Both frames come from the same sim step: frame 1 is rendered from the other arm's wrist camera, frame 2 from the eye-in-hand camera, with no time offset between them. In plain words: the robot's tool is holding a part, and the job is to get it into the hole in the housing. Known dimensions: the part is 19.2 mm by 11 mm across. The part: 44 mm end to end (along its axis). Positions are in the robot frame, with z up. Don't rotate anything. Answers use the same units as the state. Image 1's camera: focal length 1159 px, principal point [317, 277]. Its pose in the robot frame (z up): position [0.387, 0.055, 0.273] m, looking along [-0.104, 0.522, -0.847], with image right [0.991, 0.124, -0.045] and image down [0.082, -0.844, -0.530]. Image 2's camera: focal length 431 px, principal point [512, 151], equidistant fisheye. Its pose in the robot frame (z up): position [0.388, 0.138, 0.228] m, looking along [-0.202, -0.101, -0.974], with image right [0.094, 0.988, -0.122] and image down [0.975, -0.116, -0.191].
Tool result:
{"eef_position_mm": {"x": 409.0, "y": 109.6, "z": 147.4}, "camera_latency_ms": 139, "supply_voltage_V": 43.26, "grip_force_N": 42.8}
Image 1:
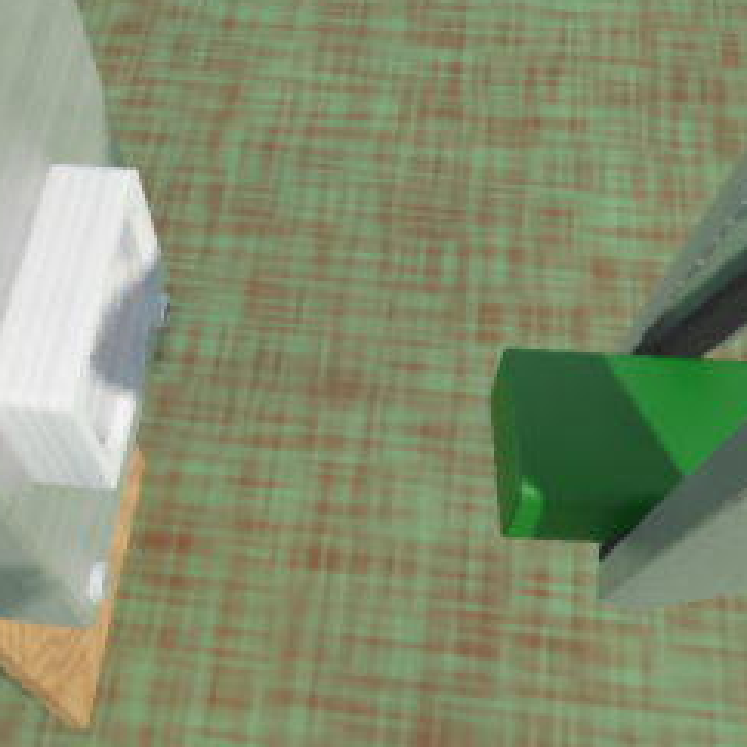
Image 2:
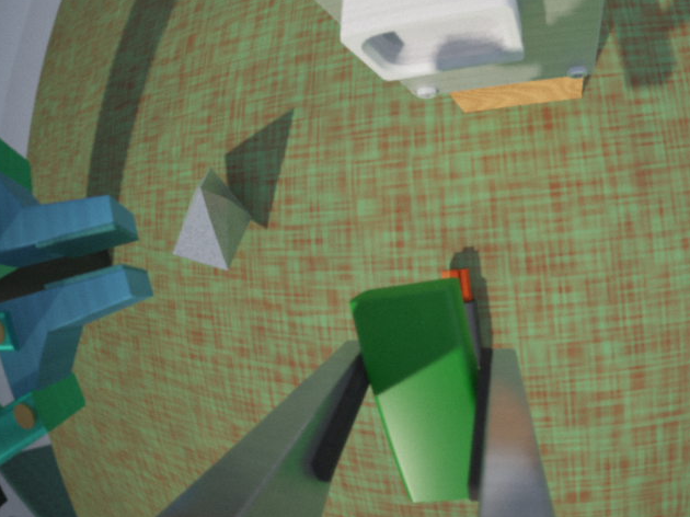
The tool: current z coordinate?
147.4 mm

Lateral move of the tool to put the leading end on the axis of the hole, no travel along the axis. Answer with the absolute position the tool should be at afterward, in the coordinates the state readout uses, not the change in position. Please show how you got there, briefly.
Now at {"x": 409.0, "y": 109.6, "z": 147.4}
Move by {"x": 0.0, "y": 9.4, "z": 0.3}
x: 409.0 + 0.0 = 409.0
y: 109.6 + 9.4 = 119.0
z: 147.4 + 0.3 = 147.7
Answer: {"x": 409.0, "y": 119.0, "z": 147.7}

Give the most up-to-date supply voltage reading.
43.26 V
